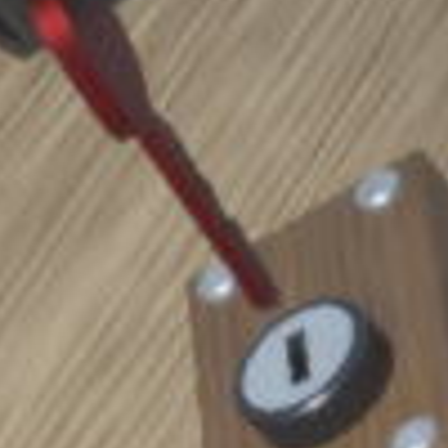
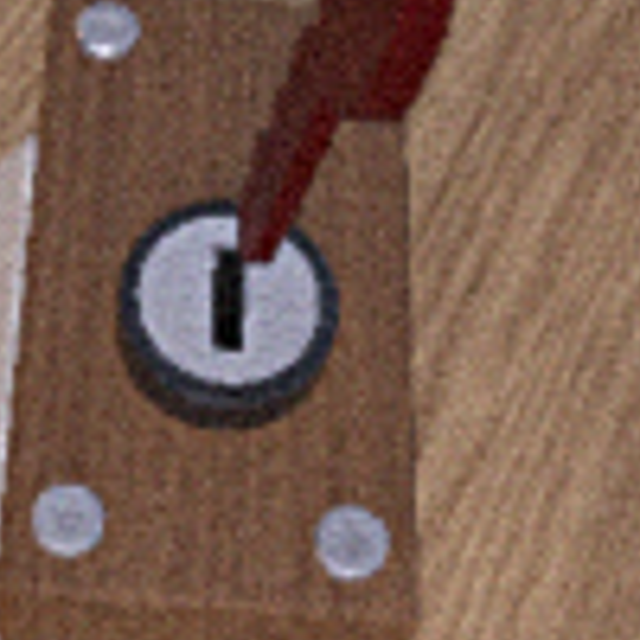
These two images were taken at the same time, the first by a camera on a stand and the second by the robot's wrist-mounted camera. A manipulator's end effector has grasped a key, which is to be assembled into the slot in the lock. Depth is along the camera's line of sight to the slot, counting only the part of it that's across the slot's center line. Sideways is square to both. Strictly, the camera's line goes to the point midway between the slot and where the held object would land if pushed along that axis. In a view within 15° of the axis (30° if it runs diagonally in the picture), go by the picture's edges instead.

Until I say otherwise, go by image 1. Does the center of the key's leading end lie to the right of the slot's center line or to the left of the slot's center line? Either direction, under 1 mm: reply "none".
Right
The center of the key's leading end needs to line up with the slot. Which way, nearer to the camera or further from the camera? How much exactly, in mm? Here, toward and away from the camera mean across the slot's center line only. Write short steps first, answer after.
Image 1: tip at (272, 302), slot at (298, 357)
Image 2: tip at (249, 232), slot at (228, 297)
Let g be the gap along the axis, d the offset away from image 1's camera, and s the offset to the right in image 1
s ≈ 2.0 mm
In image 1 it looks 6.5 mm out along the axis: 0.83 g + 0.56 d = 6.5
In image 2 it looks 5.3 mm out along the axis: 0.42 g + 0.79 d + 0.45 s = 5.3
Solving: g = 6.4 mm, d = 2.2 mm
Final answer: Nearer, 2.2 mm
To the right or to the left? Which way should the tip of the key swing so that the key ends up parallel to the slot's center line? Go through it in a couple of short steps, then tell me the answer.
Tip at (272, 302)
30 mm back along its center line: (141, 113)
If it were straight, that would be at (115, 129)
The difference has a component of 29.7 px to the right
At about 9.25 px/mm, that's 29.7 / 9.25 = 3.2 mm
Its tail end leans asin(3.2 / 30) = 6° that way, so its tip points to the left
Final answer: Right
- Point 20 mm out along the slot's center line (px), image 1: (195, 245)
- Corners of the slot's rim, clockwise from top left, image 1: (284, 337), (305, 326), (311, 378), (291, 389)
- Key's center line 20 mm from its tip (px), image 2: (305, 106)
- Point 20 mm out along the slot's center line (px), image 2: (250, 183)
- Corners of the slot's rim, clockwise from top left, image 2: (213, 244), (246, 247), (243, 352), (209, 349)
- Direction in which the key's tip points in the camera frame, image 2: [-0.12, 0.57, 0.81]
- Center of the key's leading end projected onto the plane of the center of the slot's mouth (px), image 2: (242, 267)
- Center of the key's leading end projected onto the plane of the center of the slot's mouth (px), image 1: (304, 337)
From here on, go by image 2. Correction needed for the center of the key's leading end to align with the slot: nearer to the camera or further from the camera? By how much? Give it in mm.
Nearer, 2.9 mm
